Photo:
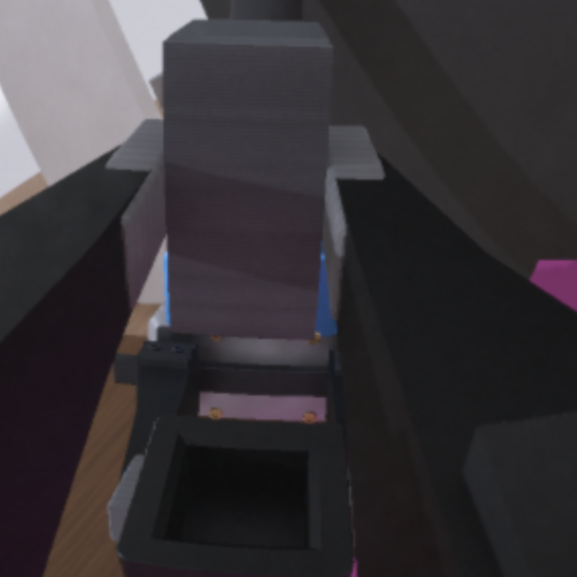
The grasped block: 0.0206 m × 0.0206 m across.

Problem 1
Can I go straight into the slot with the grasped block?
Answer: Yes. It's lined up and straight, so guide it straight in.
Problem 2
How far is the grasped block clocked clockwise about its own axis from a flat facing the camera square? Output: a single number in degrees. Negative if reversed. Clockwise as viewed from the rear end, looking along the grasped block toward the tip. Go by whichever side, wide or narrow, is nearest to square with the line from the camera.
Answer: 3
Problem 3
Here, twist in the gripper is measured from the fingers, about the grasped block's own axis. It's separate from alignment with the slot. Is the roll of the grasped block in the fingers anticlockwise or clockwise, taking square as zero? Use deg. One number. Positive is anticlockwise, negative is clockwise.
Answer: 0
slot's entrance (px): (242, 488)
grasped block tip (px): (246, 303)
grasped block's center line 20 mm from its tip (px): (248, 188)
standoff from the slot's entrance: 47.1 mm
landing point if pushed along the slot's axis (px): (248, 487)
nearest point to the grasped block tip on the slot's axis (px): (239, 303)
